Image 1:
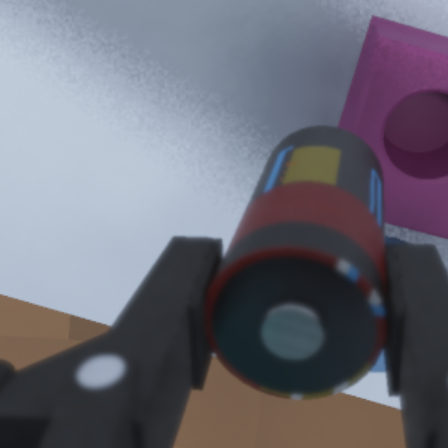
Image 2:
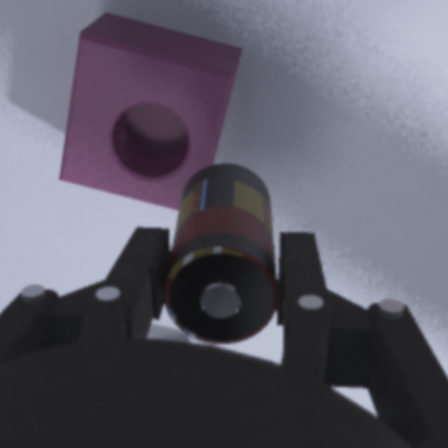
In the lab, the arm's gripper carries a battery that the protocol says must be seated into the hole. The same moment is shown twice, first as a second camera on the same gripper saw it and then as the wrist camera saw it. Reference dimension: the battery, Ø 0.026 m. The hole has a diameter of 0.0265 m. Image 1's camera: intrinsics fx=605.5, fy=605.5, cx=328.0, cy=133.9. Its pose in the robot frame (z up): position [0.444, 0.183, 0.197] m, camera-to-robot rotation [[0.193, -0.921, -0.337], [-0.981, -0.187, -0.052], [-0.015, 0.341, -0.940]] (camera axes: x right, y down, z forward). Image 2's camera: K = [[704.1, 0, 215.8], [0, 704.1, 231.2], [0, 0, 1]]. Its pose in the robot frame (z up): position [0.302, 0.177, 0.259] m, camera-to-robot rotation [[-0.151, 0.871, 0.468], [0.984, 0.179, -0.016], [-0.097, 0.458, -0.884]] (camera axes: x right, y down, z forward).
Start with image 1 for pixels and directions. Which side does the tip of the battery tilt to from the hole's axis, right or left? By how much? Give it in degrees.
4° right
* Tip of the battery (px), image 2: [225, 204]
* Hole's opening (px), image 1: [430, 138]
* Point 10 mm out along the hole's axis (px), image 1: [436, 151]
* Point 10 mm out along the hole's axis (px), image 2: [144, 153]
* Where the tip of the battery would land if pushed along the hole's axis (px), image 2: [235, 154]
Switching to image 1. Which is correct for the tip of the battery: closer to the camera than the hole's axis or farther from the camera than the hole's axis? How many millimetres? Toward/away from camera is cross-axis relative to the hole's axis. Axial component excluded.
10.3 mm closer
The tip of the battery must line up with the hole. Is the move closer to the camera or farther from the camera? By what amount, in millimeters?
10.3 mm farther
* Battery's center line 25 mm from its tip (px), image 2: [223, 245]
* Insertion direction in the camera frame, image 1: [0.02, -0.34, 0.94]
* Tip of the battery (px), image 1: [323, 181]
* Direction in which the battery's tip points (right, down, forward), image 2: [0.03, -0.46, 0.89]
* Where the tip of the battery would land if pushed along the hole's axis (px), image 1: [327, 122]
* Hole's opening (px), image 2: [149, 142]
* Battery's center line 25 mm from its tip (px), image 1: [311, 238]
